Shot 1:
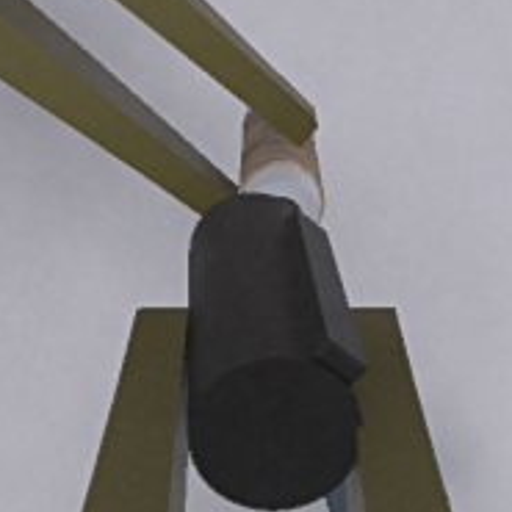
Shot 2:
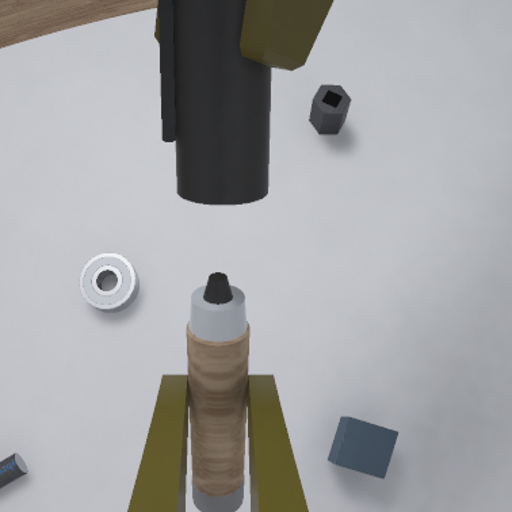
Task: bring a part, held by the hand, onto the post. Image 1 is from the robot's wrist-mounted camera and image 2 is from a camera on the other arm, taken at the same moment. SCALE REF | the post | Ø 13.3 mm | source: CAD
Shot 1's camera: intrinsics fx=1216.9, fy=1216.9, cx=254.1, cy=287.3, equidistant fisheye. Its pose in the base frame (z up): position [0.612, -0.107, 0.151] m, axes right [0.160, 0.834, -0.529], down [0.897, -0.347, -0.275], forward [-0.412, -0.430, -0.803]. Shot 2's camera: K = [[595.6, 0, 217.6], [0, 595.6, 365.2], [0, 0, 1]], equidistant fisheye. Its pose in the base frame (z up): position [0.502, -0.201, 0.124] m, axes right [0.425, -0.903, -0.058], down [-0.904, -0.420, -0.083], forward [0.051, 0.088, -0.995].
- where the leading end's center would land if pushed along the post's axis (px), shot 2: [222, 288]
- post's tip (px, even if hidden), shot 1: [282, 225]
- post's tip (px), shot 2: [218, 276]
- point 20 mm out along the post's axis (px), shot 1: [284, 266]
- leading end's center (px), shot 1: [252, 251]
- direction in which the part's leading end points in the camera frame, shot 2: [0.00, 0.84, 0.55]
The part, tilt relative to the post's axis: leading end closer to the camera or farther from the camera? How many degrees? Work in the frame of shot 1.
closer, 3°
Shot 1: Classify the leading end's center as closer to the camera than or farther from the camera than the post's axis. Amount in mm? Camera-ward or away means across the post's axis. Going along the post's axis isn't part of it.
closer, 2.8 mm
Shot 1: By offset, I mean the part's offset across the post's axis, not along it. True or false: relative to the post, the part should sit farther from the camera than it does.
True
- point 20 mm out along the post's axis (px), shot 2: [218, 190]
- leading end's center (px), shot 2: [222, 192]
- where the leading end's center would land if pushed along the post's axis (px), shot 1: [253, 208]
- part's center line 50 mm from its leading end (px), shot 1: [274, 424]
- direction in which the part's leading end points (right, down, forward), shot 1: [-0.05, -0.38, 0.92]
